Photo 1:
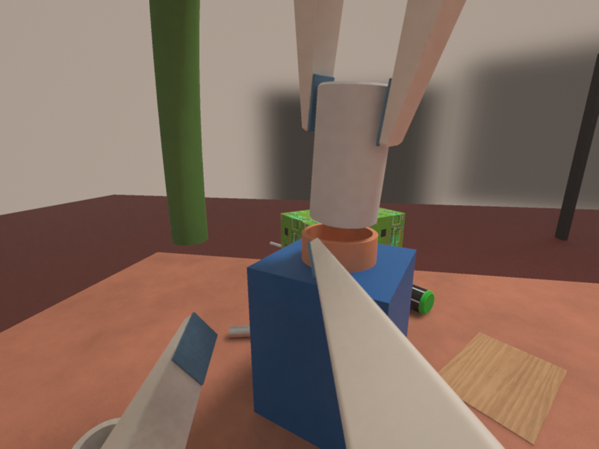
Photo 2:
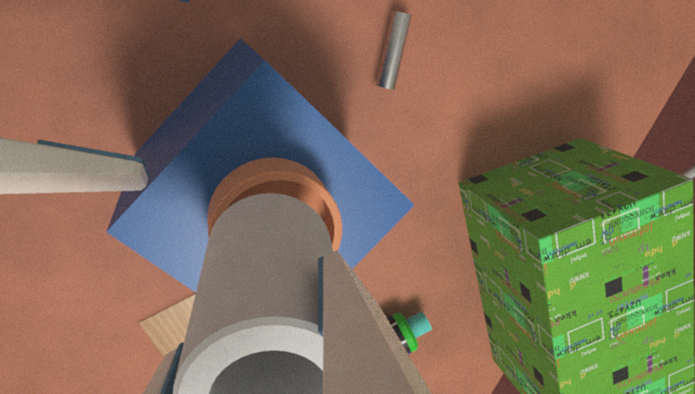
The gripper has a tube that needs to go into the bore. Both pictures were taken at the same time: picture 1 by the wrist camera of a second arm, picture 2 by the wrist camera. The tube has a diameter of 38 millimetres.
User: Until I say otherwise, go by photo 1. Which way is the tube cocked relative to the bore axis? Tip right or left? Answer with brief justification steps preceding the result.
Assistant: Tip at (342, 216)
50 mm back along its center line: (353, 122)
If it were straight, that would be at (346, 122)
The difference has a component of 6.6 px right
At about 1.97 px/mm, that's 6.6 / 1.97 = 3.4 mm
Its back end leans asin(3.4 / 50) = 4° that way, so its tip points left
Answer: Left
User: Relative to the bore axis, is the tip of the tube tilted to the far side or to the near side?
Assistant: Far side
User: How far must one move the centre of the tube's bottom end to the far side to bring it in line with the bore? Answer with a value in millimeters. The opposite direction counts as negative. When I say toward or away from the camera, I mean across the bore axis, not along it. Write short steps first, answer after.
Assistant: Photo 1: tip at (342, 216), bore at (339, 231)
Photo 2: tip at (270, 250), bore at (277, 235)
Let g be the gap along the axis, d the offset away from photo 1's camera, and s the offset to the right in photo 1
s ≈ 1.6 mm
In photo 1 it looks 8.9 mm out along the axis: 0.96 g + 0.27 d = 8.9
In photo 2 it looks -3.6 mm across the axis (right is positive): 0.77 d - 0.64 s = -3.6
Solving: g = 10.2 mm, d = -3.3 mm
Answer: 3.3
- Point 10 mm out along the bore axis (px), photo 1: (339, 215)
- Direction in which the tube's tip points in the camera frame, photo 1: [-0.05, 0.93, 0.36]
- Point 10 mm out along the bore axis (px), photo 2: (282, 248)
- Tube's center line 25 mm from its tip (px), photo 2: (270, 292)
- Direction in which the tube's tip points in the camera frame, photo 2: [-0.13, -0.36, 0.92]
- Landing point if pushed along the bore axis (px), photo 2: (266, 237)
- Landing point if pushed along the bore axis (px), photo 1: (342, 233)
